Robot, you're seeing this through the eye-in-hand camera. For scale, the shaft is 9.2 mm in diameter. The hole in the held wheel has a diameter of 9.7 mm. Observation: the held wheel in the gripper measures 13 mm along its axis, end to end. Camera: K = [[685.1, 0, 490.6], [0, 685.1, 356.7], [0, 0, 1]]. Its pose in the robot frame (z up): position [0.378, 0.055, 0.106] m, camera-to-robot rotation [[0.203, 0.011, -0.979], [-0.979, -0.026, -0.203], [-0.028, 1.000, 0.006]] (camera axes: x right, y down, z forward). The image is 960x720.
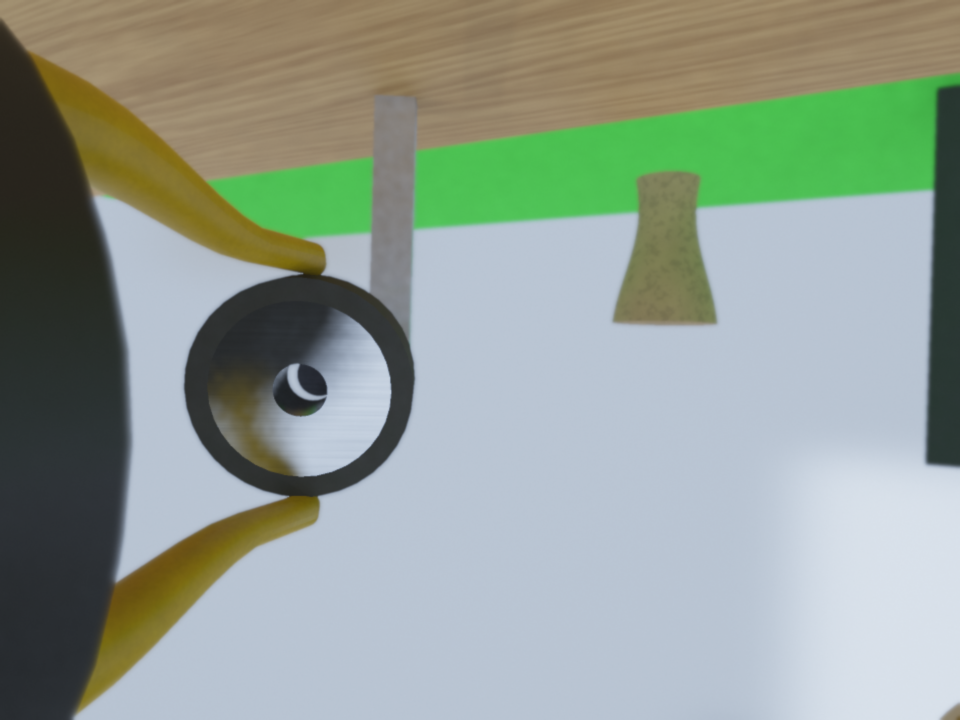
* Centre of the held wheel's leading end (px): (312, 375)
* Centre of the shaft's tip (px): (319, 374)
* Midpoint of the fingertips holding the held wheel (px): (312, 384)
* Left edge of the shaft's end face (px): (296, 374)
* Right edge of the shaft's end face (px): (341, 374)
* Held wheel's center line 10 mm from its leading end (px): (303, 386)
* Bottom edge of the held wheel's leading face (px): (315, 473)
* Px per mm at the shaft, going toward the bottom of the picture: 4.8
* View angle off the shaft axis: 11°
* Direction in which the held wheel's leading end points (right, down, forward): [-0.08, -0.17, 0.98]
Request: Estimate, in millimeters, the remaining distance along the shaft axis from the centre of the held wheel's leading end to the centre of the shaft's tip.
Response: Unclear from nearly end-on: roughly 0 to 12 mm. A look from the side would help.
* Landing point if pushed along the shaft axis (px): (319, 374)
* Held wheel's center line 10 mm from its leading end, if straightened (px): (301, 377)
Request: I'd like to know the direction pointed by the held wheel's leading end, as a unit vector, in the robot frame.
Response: [-0.98, -0.11, -0.17]
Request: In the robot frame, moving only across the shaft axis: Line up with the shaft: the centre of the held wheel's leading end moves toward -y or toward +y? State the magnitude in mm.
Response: 0 mm
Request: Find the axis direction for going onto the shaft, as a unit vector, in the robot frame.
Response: [-0.99, -0.15, 0.00]
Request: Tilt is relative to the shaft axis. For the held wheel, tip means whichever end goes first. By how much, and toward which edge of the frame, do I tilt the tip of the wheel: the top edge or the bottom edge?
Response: 10° toward the bottom edge
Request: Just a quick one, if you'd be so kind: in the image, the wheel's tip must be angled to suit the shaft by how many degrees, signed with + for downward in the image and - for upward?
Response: +10°
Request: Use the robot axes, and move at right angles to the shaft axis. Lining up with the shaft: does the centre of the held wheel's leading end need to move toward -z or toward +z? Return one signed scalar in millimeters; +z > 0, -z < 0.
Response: 0
